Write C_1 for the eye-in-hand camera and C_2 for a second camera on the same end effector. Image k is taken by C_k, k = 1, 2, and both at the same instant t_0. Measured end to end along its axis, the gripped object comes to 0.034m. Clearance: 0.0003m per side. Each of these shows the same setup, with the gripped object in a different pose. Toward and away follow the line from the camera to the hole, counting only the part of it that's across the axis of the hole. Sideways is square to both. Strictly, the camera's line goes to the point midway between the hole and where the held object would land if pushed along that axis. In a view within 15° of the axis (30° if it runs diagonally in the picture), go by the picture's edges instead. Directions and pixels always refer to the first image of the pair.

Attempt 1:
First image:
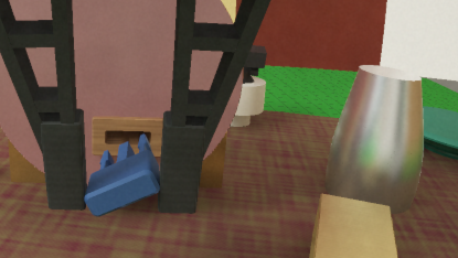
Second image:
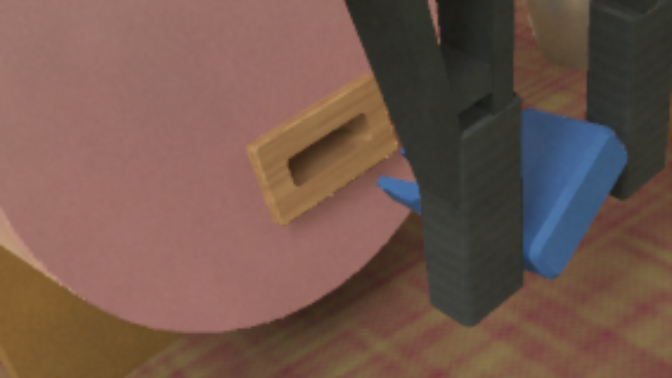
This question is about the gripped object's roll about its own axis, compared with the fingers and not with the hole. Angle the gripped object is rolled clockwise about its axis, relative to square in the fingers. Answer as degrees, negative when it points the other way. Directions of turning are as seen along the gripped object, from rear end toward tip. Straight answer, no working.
-27
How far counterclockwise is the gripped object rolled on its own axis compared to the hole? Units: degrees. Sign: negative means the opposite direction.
27
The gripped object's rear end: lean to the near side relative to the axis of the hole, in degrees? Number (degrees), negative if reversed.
-2
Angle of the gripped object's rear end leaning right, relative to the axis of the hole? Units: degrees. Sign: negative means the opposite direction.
-1
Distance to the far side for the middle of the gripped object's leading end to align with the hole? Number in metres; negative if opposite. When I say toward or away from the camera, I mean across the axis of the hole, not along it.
0.0038
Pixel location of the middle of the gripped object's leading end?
(127, 148)

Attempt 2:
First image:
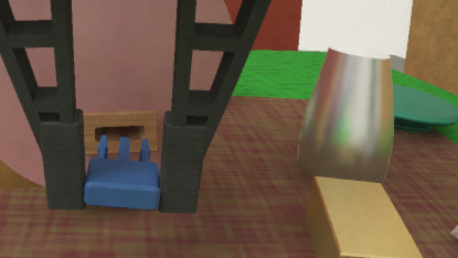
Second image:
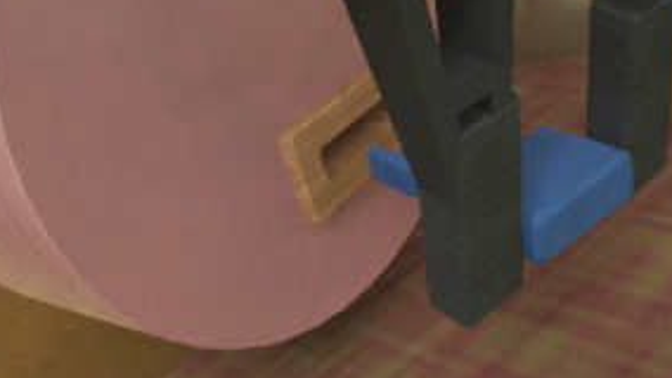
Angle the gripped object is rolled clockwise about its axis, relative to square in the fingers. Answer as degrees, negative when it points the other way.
4
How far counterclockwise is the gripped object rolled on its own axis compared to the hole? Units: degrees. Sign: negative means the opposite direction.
-3
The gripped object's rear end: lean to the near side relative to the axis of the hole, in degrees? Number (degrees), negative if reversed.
0
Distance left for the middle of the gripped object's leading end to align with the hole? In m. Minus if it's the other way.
-0.0001
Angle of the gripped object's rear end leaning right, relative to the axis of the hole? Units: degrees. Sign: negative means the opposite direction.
-12
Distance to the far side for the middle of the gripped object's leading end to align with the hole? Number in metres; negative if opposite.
0.0001
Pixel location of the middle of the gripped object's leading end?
(124, 143)
